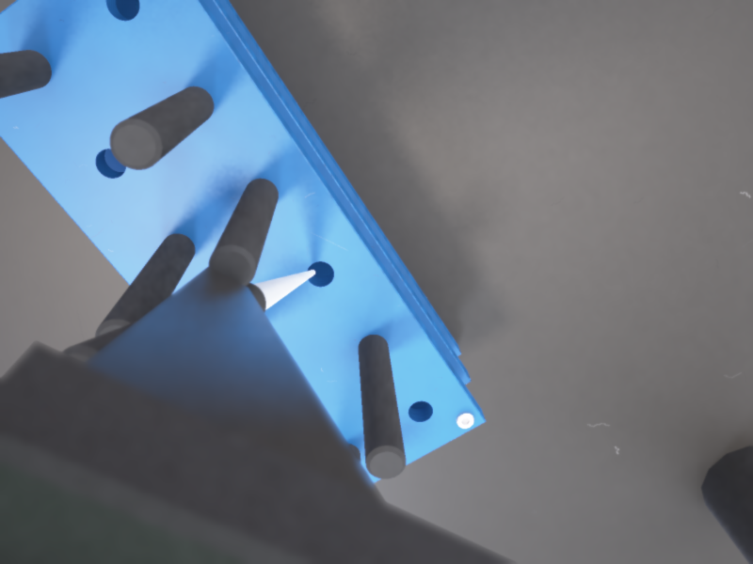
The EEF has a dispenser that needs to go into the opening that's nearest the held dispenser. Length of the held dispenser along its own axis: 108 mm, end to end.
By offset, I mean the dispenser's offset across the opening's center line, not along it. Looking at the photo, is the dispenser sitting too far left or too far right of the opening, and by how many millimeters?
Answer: Too far left, 2.3 mm
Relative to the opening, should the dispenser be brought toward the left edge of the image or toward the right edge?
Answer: It should be brought toward the right edge.
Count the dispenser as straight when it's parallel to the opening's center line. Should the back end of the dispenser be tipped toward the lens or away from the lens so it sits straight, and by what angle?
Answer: Away from the lens, 12°
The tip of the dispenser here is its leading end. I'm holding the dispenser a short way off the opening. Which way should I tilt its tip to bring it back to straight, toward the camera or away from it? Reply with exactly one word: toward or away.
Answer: toward
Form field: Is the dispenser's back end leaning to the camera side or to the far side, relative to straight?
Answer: The back end leans 12° to the camera side.
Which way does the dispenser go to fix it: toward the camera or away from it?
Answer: Away from the camera, 1.3 mm.
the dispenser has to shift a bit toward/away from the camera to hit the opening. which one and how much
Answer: away, 1.3 mm
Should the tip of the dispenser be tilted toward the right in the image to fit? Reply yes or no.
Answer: no
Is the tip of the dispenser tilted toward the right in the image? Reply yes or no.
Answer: yes
